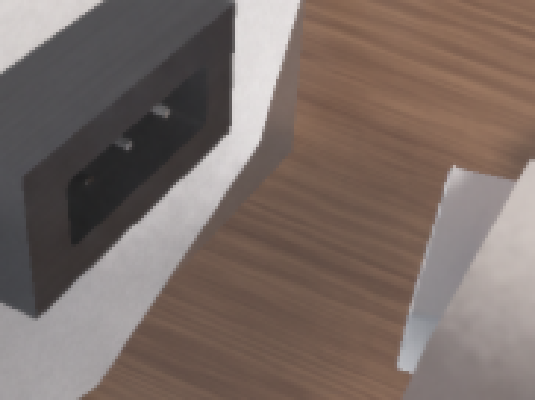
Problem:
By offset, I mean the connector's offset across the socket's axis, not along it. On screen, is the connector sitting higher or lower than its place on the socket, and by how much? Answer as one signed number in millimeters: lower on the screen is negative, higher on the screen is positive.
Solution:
+1.2 mm
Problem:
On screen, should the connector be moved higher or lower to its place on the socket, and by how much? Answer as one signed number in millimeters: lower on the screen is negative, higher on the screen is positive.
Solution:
-1.2 mm
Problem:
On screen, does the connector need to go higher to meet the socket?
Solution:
No
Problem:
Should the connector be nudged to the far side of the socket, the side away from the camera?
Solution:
No
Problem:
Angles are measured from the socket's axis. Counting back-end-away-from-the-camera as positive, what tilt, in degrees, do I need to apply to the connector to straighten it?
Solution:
-10 degrees
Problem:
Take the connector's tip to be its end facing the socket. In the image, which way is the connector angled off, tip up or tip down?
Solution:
Tip down
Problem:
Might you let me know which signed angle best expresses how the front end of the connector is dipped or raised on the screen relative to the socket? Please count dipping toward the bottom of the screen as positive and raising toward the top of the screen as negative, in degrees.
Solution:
+11°
